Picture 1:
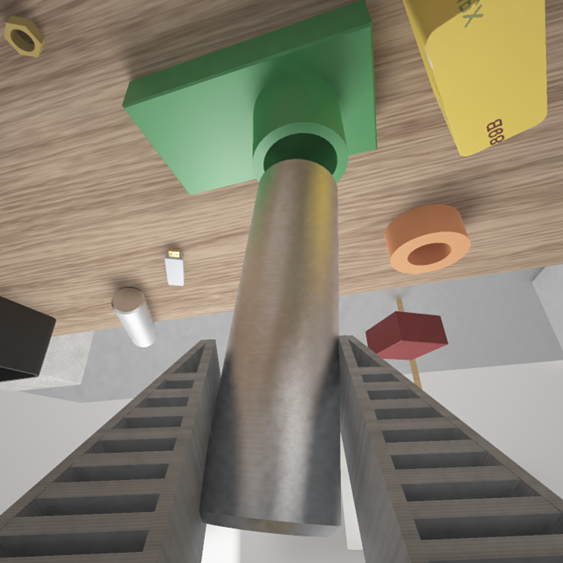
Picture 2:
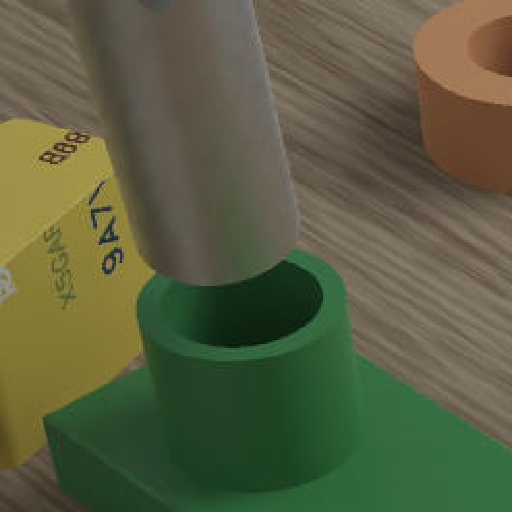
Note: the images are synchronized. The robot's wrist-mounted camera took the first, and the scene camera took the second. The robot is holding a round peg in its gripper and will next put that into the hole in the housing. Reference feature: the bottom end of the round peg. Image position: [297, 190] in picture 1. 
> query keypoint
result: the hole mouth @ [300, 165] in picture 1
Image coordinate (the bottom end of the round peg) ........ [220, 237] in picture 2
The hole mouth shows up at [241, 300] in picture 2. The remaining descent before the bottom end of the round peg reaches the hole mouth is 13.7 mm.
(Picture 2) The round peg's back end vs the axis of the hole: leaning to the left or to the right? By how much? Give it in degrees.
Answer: 3° left
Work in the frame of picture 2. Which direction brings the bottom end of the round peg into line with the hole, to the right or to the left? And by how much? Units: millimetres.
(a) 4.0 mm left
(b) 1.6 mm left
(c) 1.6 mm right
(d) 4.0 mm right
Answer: c
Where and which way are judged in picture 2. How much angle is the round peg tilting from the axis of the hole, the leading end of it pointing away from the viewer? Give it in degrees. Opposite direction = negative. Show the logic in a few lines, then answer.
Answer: If it were straight, the round peg would be seen about 57° from end-on
It's seen about 49° from end-on
Its back end leans 57 - 49 = 8° toward the viewer, so its leading end points away from the viewer
=> 8
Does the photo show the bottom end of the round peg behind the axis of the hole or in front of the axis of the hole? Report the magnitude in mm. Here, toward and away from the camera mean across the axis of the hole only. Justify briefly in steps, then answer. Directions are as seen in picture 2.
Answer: Picture 2: leading end at [220, 237], hole at [241, 300]
Picture 1: leading end at [297, 190], hole at [300, 165]
Let g be the gap along the axis, d the offset away from picture 2's camera, and s the offset to the right in picture 2
s ≈ -1.6 mm
In picture 2 it looks 10.0 mm out along the axis: 0.83 g + 0.56 d = 10.0
In picture 1 it looks -1.5 mm across the axis (right is positive): 0.92 d - 0.39 s = -1.5
Solving: g = 13.6 mm, d = -2.3 mm
=> 2.3 mm in front
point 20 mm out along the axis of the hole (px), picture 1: [304, 210]
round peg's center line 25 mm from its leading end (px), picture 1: [292, 250]
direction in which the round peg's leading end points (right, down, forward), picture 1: [0.09, -0.82, 0.56]
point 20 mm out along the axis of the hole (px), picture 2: [223, 193]
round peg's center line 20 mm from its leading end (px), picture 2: [194, 136]
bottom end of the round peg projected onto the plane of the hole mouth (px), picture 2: [233, 309]
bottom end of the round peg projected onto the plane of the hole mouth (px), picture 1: [295, 160]
